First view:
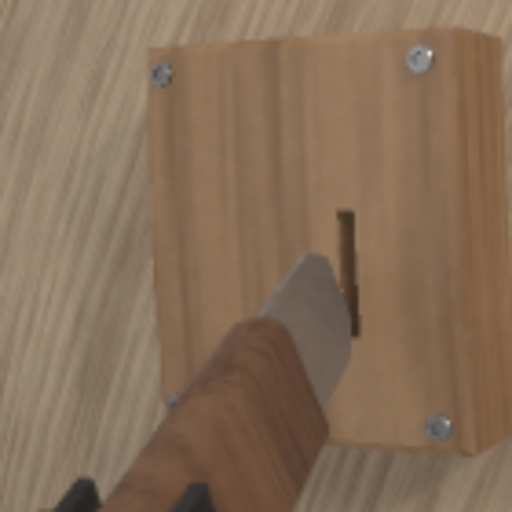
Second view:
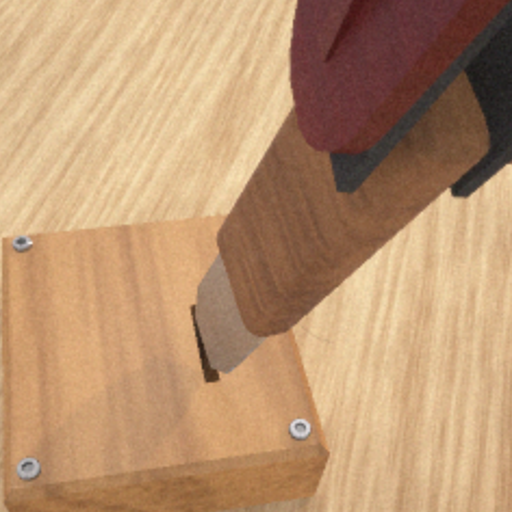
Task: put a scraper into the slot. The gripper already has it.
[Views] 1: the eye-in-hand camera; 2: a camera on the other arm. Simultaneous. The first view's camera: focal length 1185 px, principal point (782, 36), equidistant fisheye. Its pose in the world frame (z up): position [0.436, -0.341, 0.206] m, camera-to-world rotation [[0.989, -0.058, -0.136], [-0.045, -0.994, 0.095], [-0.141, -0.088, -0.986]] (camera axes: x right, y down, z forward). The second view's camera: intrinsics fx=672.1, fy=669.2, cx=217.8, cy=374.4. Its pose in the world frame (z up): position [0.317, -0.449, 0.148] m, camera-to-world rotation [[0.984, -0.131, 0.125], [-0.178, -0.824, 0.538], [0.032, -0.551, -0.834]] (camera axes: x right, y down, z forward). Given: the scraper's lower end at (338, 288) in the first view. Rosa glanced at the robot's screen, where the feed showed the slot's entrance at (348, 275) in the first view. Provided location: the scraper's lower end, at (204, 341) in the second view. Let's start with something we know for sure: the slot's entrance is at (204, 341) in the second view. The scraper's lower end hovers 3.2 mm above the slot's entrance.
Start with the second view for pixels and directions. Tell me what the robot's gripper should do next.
Tilt the scraper's back end 15 degrees left and 16 degrees away from the camera, pivoting on its tip. Turn it 10 degrees clockwise, as seen from its back end. Shift the scraper 2 mm away from the camera. Then push it straight in.
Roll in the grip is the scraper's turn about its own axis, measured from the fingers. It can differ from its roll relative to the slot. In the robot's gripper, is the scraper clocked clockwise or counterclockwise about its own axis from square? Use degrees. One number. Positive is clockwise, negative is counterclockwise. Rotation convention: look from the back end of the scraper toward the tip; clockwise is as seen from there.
-10
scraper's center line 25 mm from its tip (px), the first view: (296, 355)
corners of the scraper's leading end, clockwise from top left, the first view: (324, 256), (327, 255), (352, 320), (348, 320)
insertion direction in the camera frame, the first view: [0.14, 0.09, 0.99]
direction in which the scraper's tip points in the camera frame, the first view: [-0.08, -0.22, 0.97]
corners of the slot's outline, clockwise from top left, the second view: (189, 305), (203, 303), (220, 381), (205, 383)
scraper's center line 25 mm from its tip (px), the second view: (239, 297)
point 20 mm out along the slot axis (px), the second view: (205, 283)
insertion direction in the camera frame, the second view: [-0.03, 0.55, 0.83]
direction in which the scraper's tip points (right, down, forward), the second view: [-0.29, 0.28, 0.92]
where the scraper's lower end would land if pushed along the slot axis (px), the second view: (203, 349)
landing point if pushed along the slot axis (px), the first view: (346, 286)
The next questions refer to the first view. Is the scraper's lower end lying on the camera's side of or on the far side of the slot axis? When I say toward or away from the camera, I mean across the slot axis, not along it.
far side
